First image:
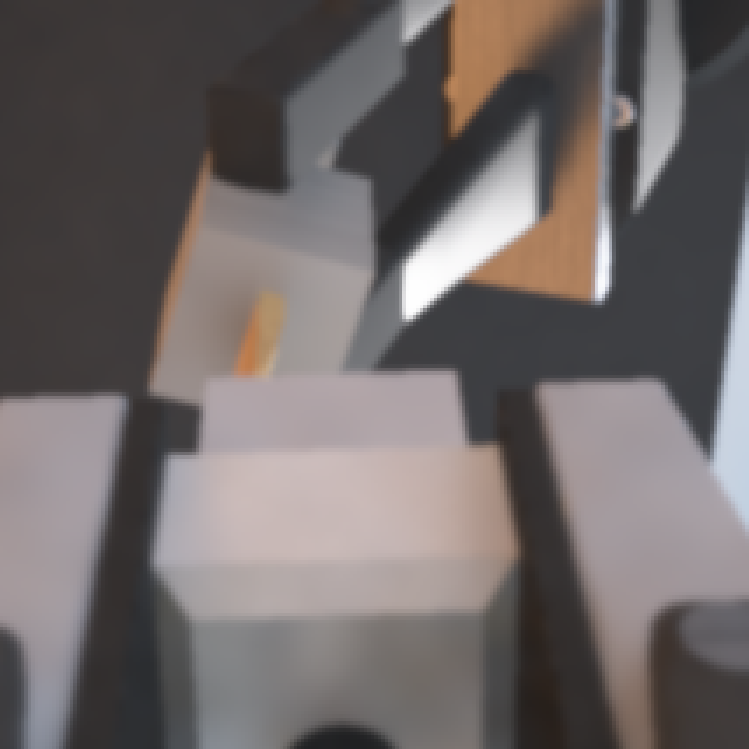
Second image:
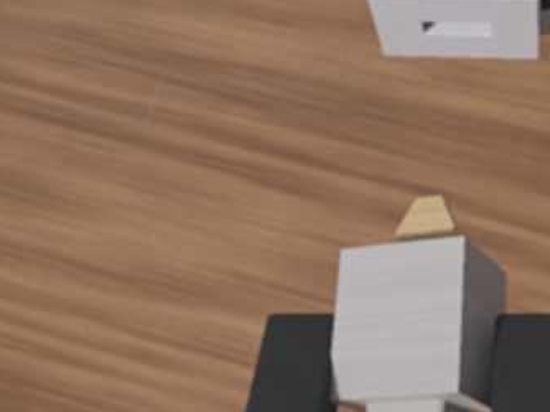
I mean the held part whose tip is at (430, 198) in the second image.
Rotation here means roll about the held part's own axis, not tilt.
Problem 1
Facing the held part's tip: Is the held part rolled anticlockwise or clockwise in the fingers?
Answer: Clockwise
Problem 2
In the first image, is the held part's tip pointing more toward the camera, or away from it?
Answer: Toward
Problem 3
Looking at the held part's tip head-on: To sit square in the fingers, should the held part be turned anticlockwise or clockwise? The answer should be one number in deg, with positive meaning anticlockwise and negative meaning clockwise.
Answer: 18
